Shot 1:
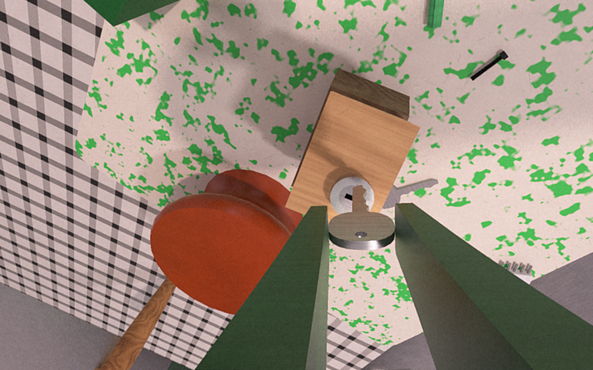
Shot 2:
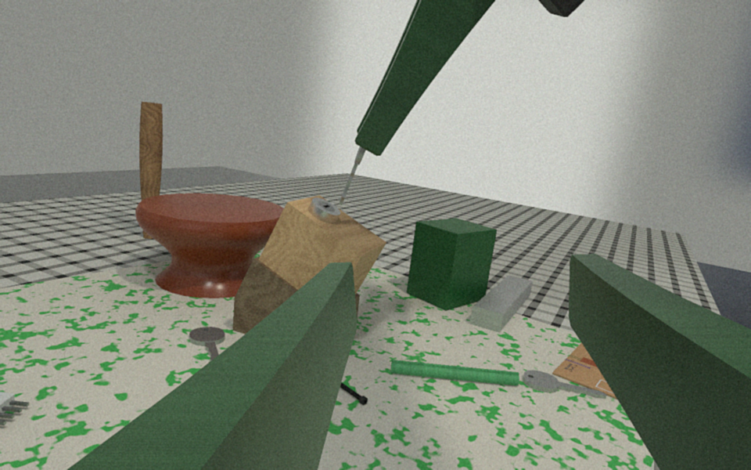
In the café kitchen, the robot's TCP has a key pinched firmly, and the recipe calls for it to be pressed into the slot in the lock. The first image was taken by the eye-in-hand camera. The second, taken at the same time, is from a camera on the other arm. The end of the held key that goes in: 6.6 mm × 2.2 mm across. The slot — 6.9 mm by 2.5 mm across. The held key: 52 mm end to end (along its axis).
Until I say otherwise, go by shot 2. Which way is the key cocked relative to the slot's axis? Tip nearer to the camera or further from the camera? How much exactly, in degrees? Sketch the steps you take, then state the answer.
If it were straight, the key would be seen about 71° from end-on
It's seen about 73° from end-on
Its rear end leans 73 - 71 = 2° further from the camera, so its tip points nearer to the camera
Answer: 2° nearer
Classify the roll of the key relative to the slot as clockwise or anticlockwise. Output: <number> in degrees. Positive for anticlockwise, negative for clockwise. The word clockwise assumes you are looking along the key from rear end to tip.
25
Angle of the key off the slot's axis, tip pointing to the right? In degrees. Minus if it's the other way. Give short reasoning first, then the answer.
Tip at [340, 204]
30 mm back along its center line: [357, 162]
If it were straight, that would be at [361, 165]
The difference has a component of 5.3 px to the left
At about 1.58 px/mm, that's 5.3 / 1.58 = 3.4 mm
Its rear end leans asin(3.4 / 30) = 7° that way, so its tip points to the right
Answer: 7
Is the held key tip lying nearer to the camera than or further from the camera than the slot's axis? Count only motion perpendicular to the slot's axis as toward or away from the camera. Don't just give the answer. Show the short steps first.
Shot 2: tip at [340, 204], slot at [326, 206]
Shot 1: tip at [360, 187], slot at [352, 198]
Let g be the gap along the axis, d the offset away from shot 2's camera, and s the offset to the right in shot 2
s ≈ 7.3 mm
In shot 2 it looks 5.5 mm out along the axis: 0.94 g + 0.34 d = 5.5
In shot 1 it looks 4.1 mm across the axis (right is positive): -0.99 d + 0.16 s = 4.1
Solving: g = 6.9 mm, d = -3.0 mm
Answer: nearer
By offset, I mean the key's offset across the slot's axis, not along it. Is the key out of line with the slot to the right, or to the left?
right
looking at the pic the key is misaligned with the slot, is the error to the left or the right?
to the right
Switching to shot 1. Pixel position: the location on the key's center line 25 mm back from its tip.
[360, 210]
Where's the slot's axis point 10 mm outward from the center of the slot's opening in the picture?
[352, 204]
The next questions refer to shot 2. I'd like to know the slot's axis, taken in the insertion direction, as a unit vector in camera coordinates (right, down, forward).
[-0.48, 0.81, 0.34]
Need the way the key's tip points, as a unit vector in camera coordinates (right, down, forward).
[-0.38, 0.87, 0.32]
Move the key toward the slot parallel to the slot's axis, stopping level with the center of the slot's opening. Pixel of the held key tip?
[335, 212]
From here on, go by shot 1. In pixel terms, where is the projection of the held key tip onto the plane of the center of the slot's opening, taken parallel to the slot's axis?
[359, 183]
